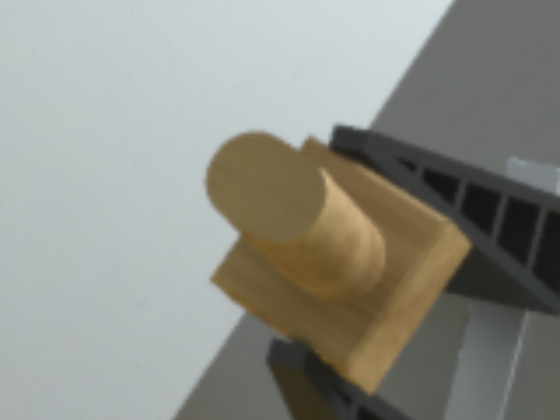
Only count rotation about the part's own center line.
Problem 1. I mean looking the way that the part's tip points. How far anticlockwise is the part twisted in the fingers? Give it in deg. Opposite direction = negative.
19
